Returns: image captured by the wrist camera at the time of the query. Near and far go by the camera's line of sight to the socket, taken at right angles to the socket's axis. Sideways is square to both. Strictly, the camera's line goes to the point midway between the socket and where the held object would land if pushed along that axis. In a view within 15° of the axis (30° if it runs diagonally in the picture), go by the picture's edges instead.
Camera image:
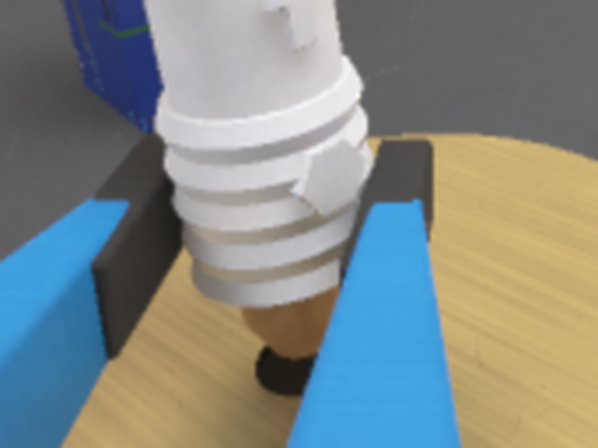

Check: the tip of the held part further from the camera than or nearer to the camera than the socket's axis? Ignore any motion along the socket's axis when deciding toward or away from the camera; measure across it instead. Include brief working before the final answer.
Tip at (306, 334), socket at (314, 353)
Gap along the axis ≈ 1.2 mm
Pushed straight in, it lands at (308, 341)
Its miss has a component of 13.2 px further from the camera
Scale that way ≈ 4.61 px/mm
Offset = 13.2 / 4.61 = 2.9 mm
Final answer: Further
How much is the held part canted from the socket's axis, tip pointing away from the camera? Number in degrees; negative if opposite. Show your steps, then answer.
Tip at (306, 334)
30 mm back along its center line: (271, 149)
If it were straight, that would be at (269, 152)
The difference has a component of 2.5 px further from the camera
At about 3.51 px/mm, that's 2.5 / 3.51 = 0.7 mm
Its upper end leans asin(0.7 / 30) = 1° that way, so its tip points nearer to the camera
Final answer: -1
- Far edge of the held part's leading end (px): (302, 314)
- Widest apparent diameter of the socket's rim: 123 px
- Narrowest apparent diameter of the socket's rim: 75 px
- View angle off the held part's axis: 53°
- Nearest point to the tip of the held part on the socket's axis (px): (312, 346)
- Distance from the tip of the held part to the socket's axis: 2.9 mm
